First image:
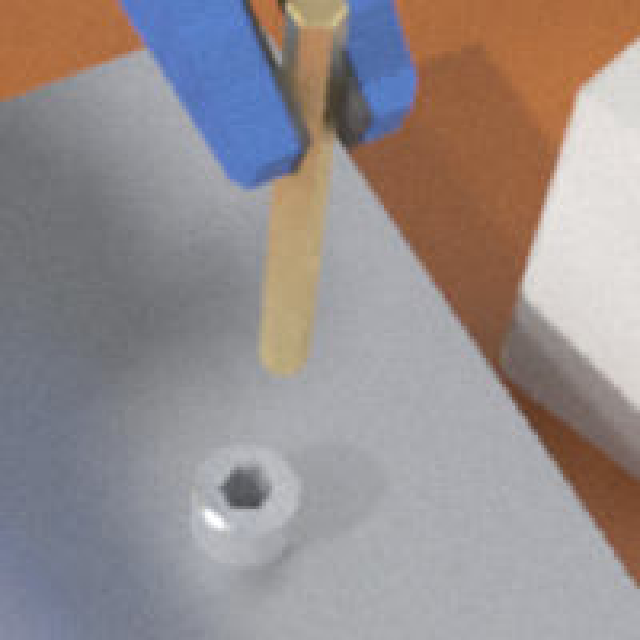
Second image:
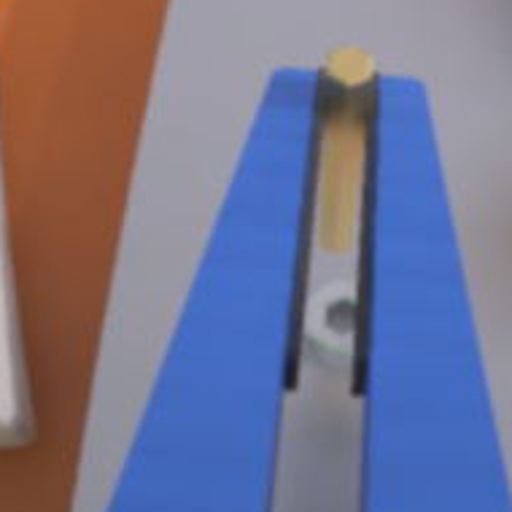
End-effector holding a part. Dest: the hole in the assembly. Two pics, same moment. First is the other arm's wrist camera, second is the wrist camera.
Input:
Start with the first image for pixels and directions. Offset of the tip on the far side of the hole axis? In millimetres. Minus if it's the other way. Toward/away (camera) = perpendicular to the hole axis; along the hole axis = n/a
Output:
-0.8
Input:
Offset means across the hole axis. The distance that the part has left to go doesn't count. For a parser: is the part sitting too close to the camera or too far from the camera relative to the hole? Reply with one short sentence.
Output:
It is too close to the camera.
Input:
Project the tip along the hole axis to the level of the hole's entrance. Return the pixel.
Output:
(266, 495)
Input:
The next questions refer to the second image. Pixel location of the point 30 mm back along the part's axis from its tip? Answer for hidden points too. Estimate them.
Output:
(348, 74)
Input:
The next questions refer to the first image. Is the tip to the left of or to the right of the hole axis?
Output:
right
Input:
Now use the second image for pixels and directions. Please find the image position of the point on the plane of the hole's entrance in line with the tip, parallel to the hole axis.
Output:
(334, 301)
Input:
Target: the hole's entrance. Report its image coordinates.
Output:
(343, 315)
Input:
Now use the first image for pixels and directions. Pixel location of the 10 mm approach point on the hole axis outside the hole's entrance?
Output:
(255, 409)
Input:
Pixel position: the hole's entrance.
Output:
(246, 485)
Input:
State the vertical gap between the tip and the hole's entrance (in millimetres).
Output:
17.2 mm
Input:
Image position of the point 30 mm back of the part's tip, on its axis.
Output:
(315, 23)
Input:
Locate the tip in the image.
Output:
(284, 359)
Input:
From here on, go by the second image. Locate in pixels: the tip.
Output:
(335, 239)
